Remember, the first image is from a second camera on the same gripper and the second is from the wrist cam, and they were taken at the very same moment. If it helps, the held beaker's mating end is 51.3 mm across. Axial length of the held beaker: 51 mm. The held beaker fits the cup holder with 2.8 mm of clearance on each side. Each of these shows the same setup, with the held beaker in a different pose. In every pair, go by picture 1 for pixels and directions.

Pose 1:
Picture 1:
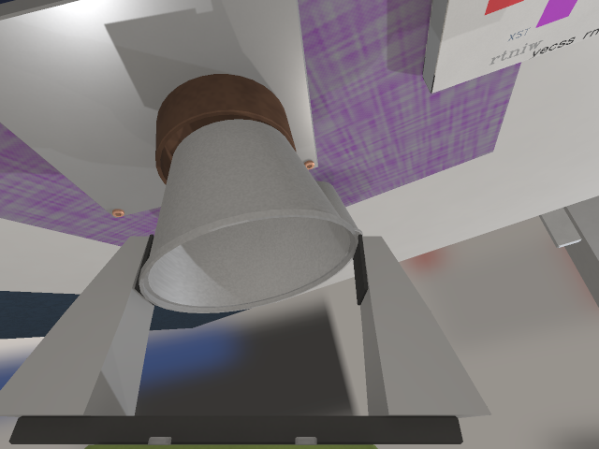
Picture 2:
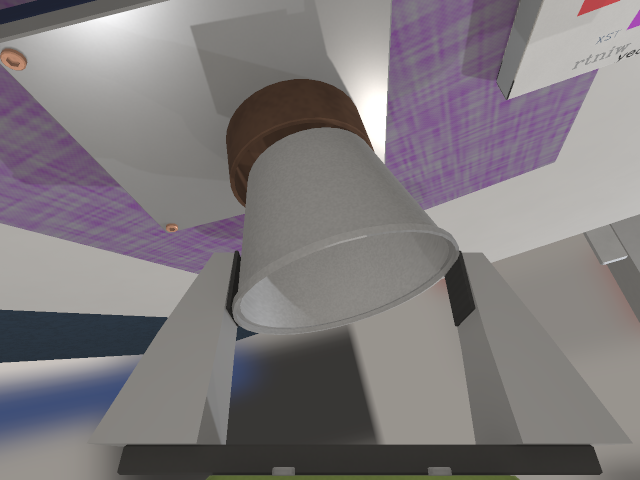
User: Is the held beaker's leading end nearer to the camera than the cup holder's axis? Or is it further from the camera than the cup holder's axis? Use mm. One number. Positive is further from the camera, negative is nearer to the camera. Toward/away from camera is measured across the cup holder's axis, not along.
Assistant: -3.1
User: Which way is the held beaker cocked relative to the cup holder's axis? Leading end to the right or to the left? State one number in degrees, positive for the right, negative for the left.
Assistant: -2.8
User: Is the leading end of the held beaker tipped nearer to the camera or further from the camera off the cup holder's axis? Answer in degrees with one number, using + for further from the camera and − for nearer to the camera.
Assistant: -1.3
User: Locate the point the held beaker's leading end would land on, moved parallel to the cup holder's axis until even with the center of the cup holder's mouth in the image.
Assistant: (234, 161)
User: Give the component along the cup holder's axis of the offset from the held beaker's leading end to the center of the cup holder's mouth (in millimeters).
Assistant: 2.6 mm

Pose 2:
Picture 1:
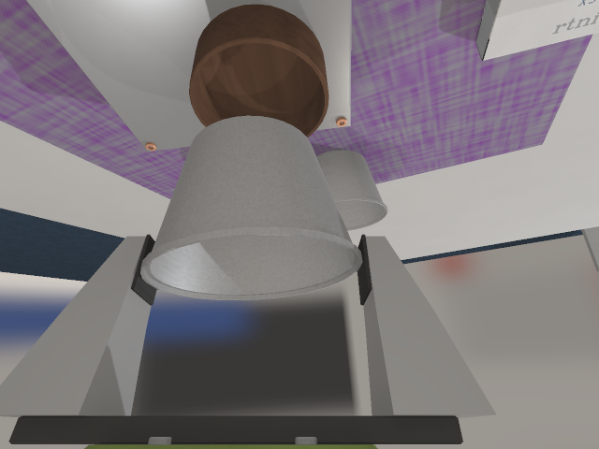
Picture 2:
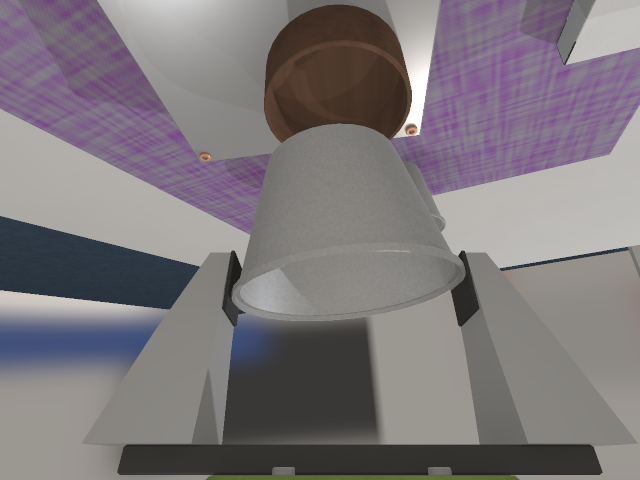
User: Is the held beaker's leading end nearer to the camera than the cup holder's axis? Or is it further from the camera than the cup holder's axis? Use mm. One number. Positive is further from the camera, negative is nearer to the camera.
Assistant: 7.9
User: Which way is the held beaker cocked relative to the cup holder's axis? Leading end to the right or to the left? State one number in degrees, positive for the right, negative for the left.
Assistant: -3.3
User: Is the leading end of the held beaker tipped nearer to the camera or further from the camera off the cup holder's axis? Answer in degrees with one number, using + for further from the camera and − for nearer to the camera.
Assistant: -3.7
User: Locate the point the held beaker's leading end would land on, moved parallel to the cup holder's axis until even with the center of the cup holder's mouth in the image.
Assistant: (254, 118)
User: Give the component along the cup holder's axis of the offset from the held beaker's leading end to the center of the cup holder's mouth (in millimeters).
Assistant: 24.4 mm
